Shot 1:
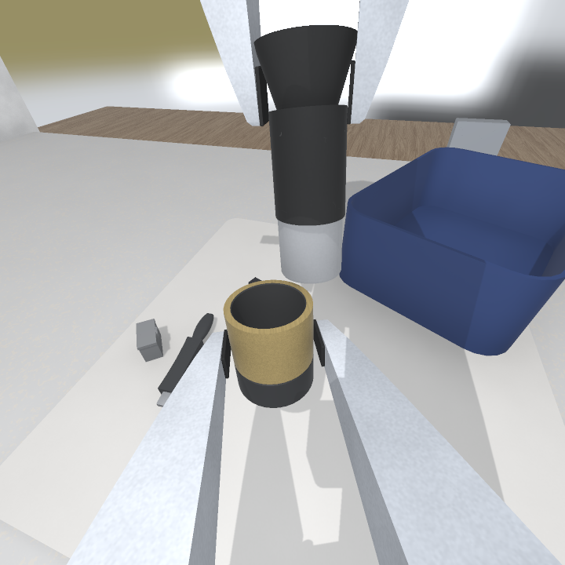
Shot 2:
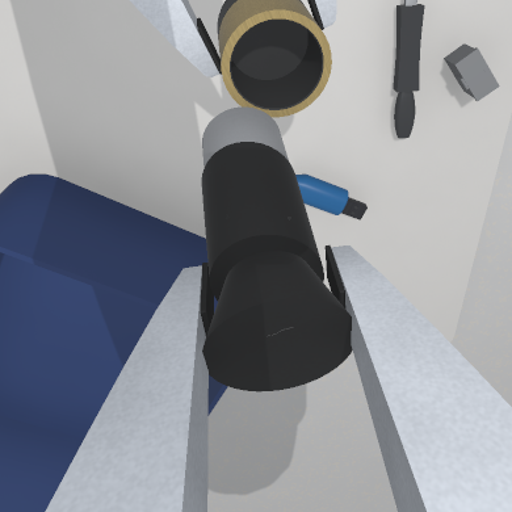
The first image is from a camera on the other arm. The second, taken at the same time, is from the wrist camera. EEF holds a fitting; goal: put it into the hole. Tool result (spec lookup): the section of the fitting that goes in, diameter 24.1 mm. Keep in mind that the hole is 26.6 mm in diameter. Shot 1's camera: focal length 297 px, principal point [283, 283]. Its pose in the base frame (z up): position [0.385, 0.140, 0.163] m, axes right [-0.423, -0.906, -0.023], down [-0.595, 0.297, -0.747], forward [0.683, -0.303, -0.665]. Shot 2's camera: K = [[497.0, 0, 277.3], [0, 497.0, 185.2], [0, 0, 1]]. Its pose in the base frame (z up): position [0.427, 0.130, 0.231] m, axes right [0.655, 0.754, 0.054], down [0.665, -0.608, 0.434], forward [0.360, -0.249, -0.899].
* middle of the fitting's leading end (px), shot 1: [311, 270]
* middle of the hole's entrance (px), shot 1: [268, 303]
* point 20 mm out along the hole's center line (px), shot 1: [262, 253]
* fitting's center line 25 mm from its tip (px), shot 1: [309, 209]
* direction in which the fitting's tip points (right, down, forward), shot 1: [0.06, 0.89, 0.46]
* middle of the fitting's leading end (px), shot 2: [241, 139]
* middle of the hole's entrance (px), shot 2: [277, 66]
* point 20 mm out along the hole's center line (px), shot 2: [287, 94]
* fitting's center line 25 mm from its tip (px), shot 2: [251, 190]
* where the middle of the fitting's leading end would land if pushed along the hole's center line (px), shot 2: [240, 136]
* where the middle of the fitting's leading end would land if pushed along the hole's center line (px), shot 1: [311, 275]

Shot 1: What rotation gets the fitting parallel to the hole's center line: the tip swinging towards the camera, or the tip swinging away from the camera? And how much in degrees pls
5.3° away

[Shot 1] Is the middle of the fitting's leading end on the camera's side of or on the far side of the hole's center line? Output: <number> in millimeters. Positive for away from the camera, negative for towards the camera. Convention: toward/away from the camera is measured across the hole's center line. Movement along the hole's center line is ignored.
18

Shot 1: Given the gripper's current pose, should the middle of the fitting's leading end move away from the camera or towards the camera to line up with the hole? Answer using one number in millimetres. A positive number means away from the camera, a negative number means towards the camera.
-18

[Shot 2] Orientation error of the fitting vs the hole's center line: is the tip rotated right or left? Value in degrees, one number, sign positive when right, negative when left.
-0.8

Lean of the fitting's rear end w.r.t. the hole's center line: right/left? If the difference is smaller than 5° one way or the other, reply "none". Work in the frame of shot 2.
none
